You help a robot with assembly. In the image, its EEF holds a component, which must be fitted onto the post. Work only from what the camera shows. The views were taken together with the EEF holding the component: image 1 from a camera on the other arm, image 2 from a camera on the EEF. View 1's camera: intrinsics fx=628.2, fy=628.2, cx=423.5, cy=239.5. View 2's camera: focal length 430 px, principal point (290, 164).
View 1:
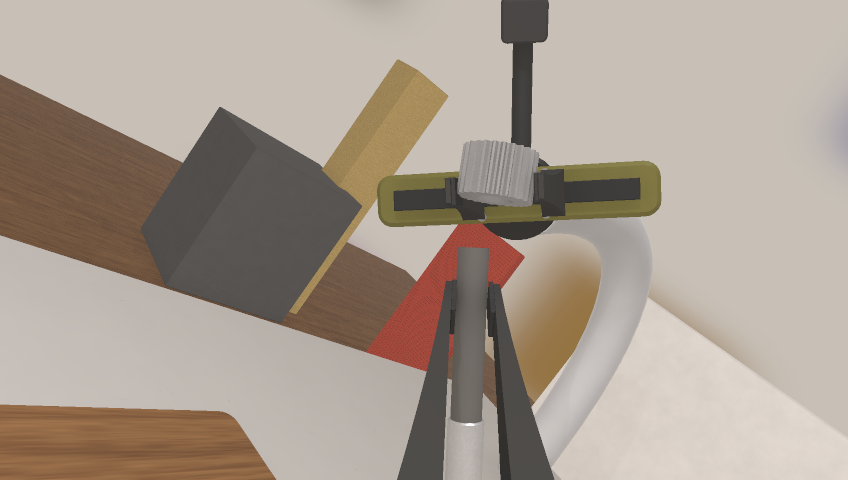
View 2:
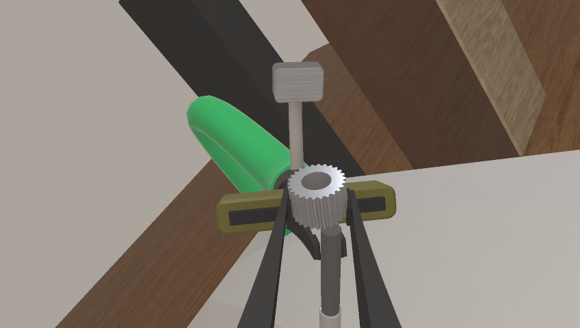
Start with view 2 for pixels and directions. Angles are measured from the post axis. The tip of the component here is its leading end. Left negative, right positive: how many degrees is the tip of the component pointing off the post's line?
6°
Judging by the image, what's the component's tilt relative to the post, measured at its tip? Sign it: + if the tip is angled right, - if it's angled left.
6°
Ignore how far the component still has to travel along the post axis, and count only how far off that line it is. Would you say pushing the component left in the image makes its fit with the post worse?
Yes
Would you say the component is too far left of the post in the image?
Yes
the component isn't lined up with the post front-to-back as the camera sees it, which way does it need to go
back, away from the camera
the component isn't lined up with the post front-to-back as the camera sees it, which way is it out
forward, toward the camera
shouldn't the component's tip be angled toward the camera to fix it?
yes
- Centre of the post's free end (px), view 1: (473, 247)
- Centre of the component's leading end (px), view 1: (493, 199)
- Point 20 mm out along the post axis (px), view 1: (476, 189)
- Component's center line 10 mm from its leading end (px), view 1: (497, 171)
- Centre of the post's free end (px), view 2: (331, 229)
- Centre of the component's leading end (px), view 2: (320, 210)
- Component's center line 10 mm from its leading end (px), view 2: (318, 194)
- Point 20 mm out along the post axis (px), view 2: (331, 197)
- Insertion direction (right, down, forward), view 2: [0.04, 0.87, 0.49]
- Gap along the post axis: 17.3 mm
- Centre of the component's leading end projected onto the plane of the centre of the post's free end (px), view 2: (320, 238)
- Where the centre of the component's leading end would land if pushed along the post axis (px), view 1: (491, 248)
